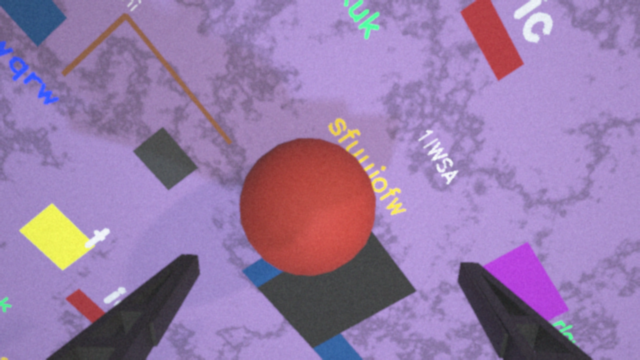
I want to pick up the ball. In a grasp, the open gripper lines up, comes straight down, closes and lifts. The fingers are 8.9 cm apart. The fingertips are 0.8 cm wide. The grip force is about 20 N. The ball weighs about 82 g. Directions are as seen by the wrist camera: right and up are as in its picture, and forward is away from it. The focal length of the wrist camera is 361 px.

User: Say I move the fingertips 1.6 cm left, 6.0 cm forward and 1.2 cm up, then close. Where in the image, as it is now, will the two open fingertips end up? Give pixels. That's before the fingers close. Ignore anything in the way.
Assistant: (207, 214) and (381, 218)

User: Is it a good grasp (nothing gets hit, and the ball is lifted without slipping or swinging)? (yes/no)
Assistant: yes
